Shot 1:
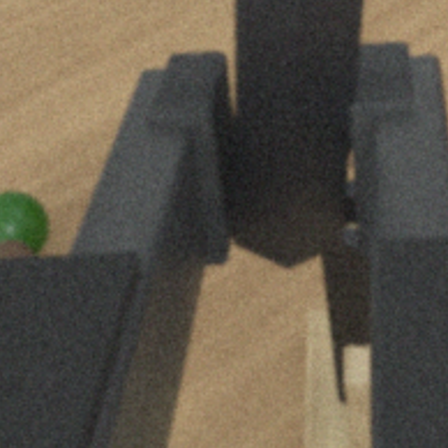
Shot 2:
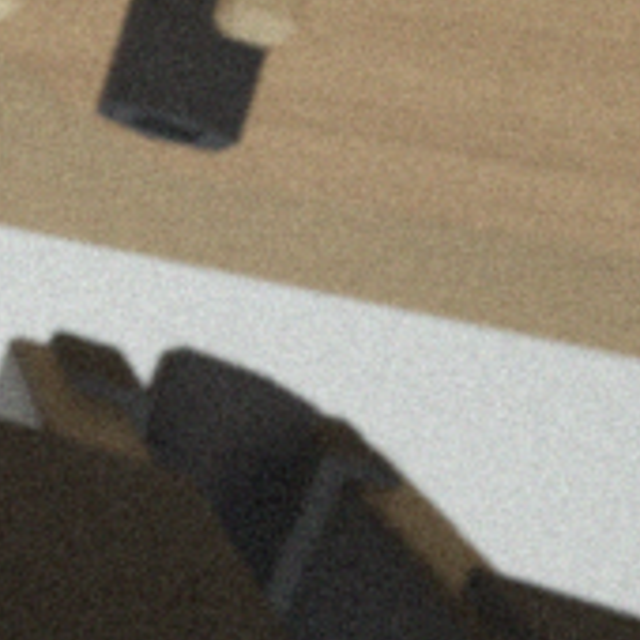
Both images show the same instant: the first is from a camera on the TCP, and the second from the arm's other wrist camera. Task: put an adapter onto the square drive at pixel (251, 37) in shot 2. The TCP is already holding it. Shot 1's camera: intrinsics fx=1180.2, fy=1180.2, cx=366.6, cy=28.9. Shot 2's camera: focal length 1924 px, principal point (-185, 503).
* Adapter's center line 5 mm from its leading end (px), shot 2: (217, 426)
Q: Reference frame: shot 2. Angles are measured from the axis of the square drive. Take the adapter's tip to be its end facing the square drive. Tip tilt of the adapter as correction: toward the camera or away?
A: As correction, the tip should be tilted 2° toward the camera.
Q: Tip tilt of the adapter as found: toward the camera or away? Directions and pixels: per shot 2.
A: As found, the tip is tilted 2° away from the camera.
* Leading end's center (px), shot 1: (287, 222)
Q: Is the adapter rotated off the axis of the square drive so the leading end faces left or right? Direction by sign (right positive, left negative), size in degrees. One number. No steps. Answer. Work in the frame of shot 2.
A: 7
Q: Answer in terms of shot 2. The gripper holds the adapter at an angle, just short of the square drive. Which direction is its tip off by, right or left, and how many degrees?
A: Right, 7 degrees
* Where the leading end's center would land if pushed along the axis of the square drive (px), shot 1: (307, 357)
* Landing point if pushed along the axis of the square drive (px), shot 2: (336, 68)
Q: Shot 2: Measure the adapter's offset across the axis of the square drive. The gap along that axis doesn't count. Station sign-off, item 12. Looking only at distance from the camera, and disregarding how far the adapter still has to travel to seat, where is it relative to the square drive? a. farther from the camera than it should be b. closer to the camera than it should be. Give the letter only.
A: a
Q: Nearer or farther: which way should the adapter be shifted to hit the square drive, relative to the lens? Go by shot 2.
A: Nearer
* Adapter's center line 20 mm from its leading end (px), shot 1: (293, 110)
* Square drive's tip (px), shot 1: (365, 358)
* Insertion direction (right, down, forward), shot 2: [0.29, -0.96, -0.03]
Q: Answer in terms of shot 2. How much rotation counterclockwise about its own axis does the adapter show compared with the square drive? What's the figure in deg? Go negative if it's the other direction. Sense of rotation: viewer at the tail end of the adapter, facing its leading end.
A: 2
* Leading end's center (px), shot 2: (240, 376)
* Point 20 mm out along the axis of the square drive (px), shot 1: (357, 268)
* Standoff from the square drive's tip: 29.0 mm
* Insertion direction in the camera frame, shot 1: [0.05, 0.77, 0.63]
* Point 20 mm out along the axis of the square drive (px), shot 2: (184, 252)
